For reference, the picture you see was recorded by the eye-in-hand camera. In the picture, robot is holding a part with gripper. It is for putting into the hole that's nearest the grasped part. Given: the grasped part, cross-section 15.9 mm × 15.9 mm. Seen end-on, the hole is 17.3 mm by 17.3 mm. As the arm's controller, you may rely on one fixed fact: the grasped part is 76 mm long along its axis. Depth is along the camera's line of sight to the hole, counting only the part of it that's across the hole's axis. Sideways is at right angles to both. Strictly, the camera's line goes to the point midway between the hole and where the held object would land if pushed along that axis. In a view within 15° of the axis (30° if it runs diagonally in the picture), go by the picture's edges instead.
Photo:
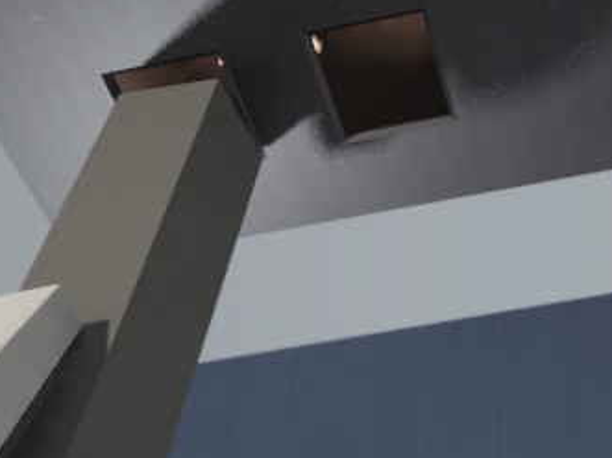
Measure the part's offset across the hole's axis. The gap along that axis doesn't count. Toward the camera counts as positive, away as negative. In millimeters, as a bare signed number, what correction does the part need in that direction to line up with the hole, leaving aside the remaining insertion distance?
-1.3
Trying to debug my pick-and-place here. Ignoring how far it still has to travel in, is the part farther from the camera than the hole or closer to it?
Closer
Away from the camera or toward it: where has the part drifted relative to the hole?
Toward it
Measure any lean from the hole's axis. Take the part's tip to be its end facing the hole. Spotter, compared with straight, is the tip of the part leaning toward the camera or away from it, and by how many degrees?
Toward the camera, 12°
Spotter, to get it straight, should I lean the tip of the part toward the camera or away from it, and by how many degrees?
Away from the camera, 12°
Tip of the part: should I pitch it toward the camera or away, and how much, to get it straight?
Away, 12°
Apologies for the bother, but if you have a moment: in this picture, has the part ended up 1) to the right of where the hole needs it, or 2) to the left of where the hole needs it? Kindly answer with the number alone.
1
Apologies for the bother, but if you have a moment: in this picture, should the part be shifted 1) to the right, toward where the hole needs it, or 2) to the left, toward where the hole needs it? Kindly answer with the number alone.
2
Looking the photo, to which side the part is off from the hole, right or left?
Right
